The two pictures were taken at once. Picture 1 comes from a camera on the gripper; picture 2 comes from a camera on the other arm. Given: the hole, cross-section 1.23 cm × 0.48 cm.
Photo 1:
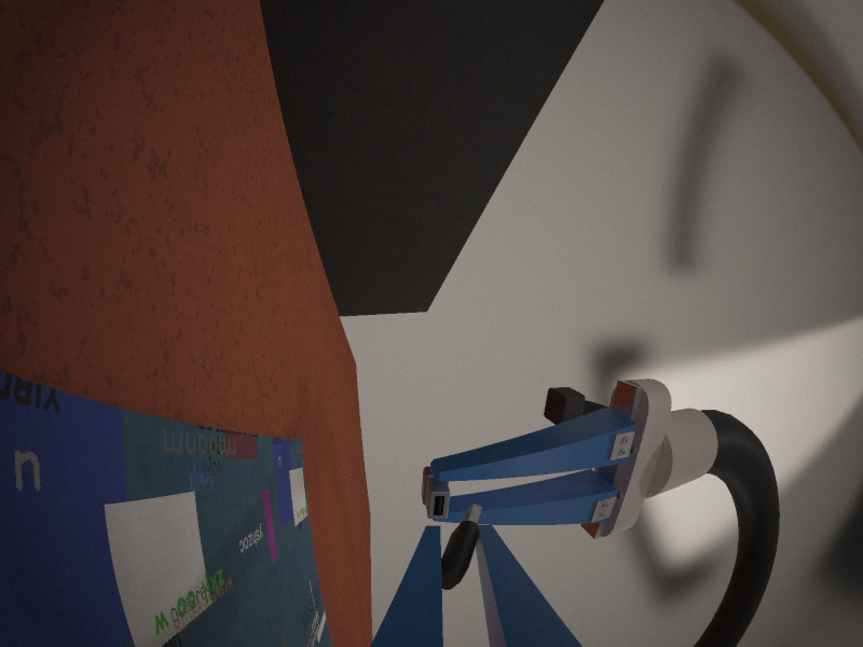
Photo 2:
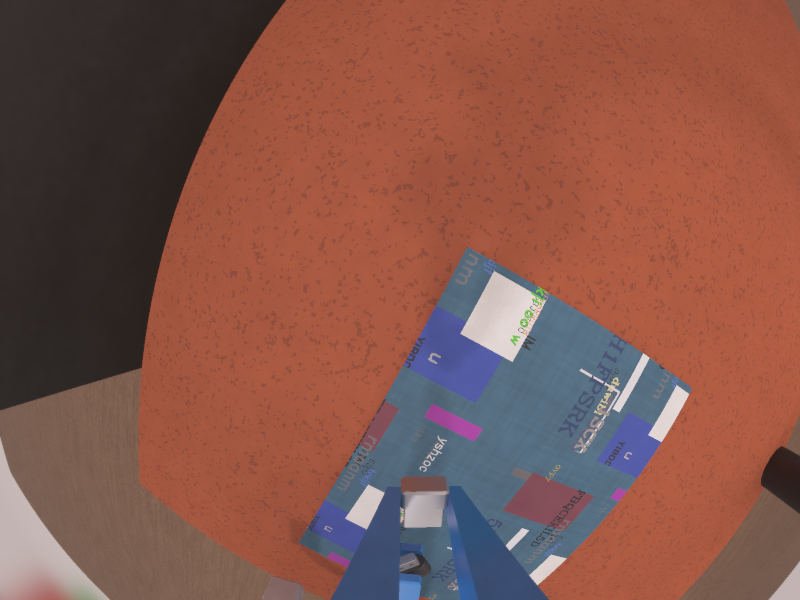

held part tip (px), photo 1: [472, 512]
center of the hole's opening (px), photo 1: [439, 506]
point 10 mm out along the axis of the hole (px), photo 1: [441, 518]
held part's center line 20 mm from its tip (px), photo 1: [460, 546]
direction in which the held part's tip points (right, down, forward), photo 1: [0.31, -0.30, 0.90]
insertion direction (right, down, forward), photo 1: [-0.10, -0.12, 0.99]
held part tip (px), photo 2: [402, 560]
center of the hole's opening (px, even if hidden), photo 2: [422, 520]
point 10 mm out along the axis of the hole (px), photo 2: [421, 533]
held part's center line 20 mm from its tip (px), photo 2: [410, 567]
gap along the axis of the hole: 0.0174 m
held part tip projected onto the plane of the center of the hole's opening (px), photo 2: [402, 538]
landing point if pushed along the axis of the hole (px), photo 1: [464, 491]
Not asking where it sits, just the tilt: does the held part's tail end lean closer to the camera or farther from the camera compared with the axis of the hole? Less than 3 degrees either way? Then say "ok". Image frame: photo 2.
farther
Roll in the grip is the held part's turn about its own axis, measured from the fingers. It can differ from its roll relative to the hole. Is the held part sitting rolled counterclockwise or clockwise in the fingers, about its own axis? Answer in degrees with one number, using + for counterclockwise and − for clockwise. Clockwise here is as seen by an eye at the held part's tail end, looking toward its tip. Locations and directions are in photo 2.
-21.4
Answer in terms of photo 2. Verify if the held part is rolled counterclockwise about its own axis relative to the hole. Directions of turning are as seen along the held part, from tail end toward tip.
no
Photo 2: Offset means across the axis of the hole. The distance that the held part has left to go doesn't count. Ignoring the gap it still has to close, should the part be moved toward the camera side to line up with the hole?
No
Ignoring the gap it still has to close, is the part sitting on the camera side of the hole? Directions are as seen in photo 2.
Yes
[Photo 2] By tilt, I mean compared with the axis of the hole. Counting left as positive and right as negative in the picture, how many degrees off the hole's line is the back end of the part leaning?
-11.7°
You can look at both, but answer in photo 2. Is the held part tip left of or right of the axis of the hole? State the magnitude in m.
0.0083 m left
